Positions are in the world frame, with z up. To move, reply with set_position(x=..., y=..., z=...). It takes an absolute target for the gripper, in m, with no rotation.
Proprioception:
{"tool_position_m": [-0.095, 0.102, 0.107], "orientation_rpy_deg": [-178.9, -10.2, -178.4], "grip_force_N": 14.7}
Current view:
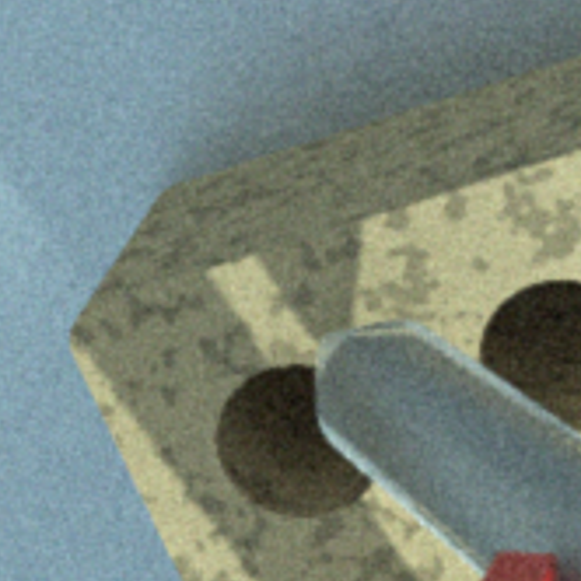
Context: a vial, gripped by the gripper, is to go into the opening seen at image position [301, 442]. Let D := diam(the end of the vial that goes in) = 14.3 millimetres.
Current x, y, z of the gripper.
[-0.095, 0.102, 0.107]
